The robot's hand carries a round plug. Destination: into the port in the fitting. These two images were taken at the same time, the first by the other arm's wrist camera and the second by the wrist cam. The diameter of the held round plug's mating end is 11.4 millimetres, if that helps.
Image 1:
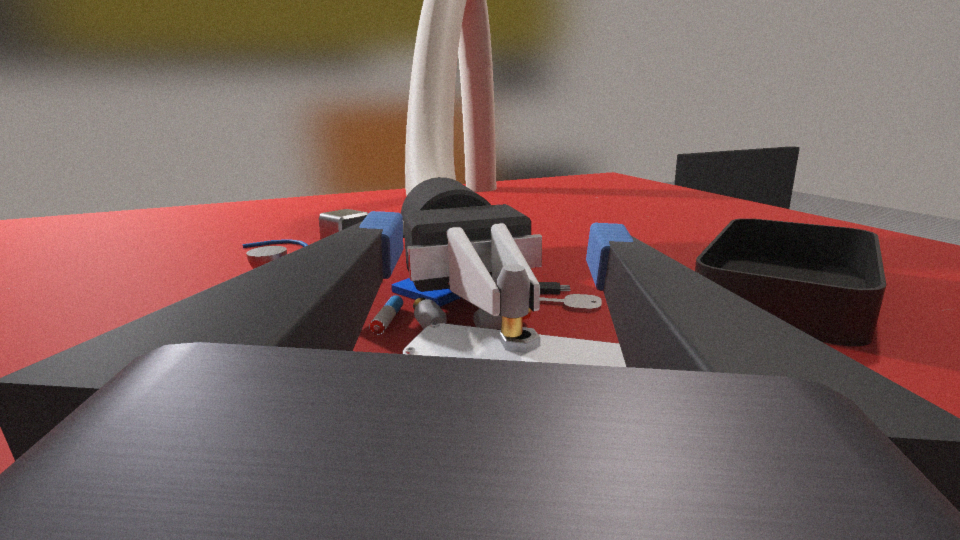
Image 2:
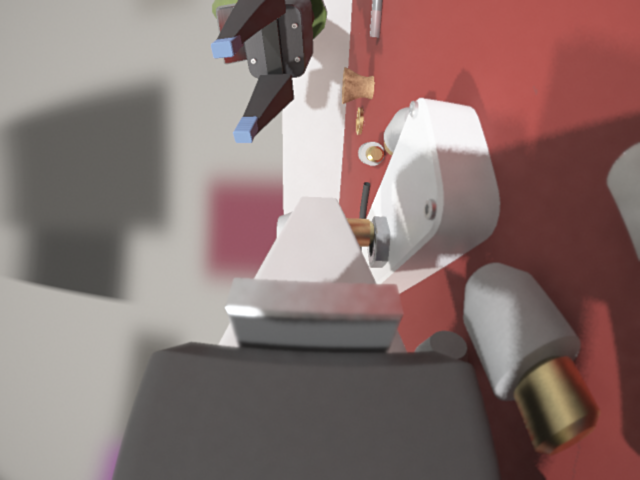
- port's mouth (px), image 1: (520, 334)
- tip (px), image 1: (511, 334)
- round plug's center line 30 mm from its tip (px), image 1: (513, 282)
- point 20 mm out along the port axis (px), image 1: (520, 299)
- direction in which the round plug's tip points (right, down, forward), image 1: [-0.01, 0.94, 0.33]
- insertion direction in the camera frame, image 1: [0.02, 0.95, 0.32]
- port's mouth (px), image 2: (371, 242)
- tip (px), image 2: (372, 233)
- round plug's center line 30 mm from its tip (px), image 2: (299, 230)
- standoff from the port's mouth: 0.3 mm
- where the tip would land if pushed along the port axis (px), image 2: (373, 233)
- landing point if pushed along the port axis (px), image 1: (511, 335)
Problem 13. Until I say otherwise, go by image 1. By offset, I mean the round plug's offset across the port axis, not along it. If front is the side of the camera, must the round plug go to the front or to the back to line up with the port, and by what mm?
To the back, 1.4 mm.
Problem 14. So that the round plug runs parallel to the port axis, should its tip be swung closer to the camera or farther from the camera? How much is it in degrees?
closer, 1 degree
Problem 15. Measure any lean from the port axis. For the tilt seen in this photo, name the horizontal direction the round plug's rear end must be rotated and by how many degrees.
Left, 2°
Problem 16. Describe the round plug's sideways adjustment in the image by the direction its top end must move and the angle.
Left, 2°
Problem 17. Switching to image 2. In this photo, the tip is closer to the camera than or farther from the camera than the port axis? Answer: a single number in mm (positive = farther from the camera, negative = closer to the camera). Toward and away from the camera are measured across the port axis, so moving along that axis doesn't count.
-3.1
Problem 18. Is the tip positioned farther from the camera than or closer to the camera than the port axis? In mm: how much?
closer, 3.1 mm
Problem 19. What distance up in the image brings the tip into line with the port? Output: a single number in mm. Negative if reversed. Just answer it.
-3.8
